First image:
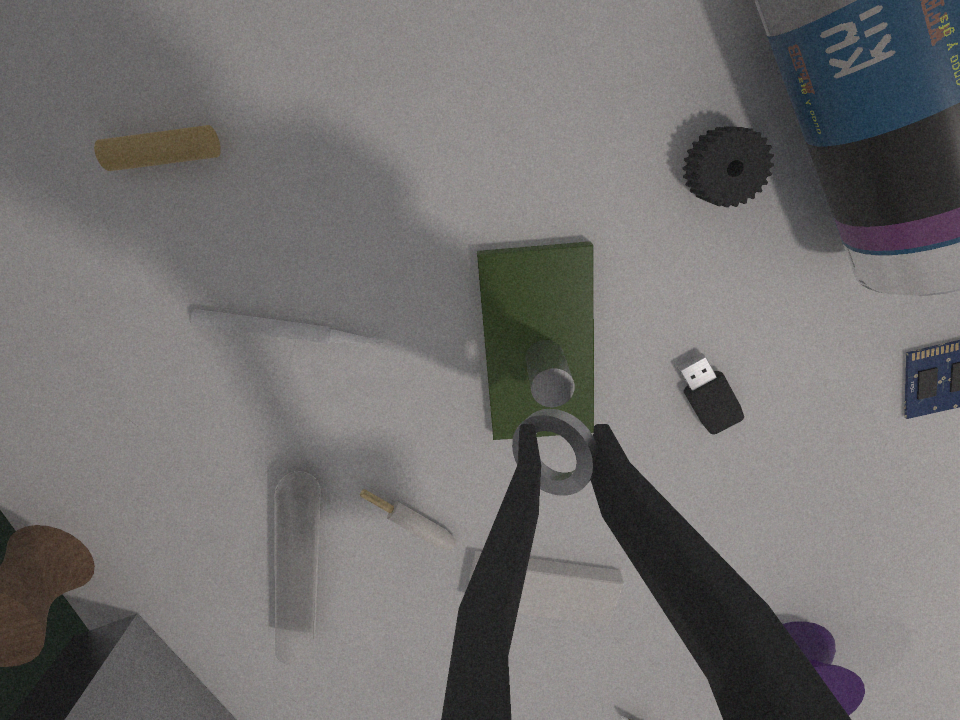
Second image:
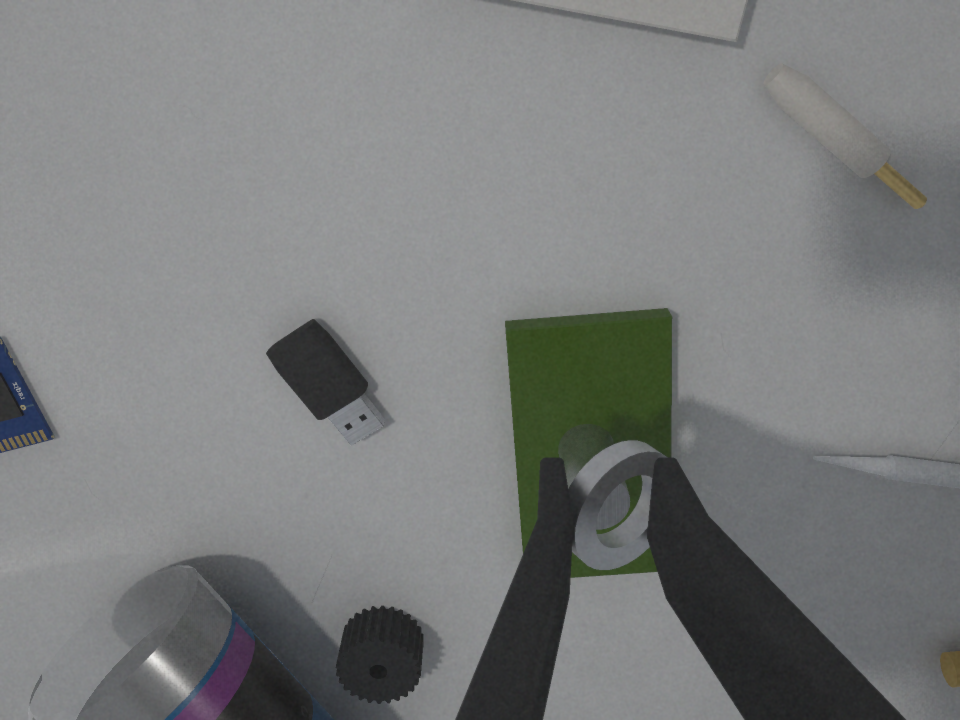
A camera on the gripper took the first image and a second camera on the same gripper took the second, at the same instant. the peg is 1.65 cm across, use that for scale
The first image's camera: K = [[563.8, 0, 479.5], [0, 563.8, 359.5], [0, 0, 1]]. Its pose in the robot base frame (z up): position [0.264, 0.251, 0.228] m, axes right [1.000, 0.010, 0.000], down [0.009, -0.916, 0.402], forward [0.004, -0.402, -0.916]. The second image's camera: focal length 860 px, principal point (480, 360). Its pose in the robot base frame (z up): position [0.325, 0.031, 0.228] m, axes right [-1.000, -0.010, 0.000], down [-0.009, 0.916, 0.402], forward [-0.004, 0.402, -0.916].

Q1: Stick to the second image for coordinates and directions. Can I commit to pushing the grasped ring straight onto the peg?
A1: Not yet. Swing the grasped ring's rear end 30° left and 11° toward the camera, pivoting on its leading end. Shift the grasped ring 3.3 mm left and 13.8 mm away from the camera. Then push it straight on.
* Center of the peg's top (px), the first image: (552, 388)
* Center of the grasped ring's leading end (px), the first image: (558, 448)
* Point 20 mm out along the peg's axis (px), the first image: (559, 414)
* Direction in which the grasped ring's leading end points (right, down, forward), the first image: [0.53, -0.31, 0.79]
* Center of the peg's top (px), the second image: (598, 503)
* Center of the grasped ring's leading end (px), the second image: (611, 498)
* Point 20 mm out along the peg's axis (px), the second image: (609, 549)
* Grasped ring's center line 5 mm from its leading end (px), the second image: (625, 509)
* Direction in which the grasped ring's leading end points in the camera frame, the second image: [-0.53, -0.37, 0.76]
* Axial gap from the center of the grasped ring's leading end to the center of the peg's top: 19.8 mm
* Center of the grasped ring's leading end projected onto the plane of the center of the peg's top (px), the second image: (600, 456)
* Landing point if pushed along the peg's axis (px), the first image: (551, 420)
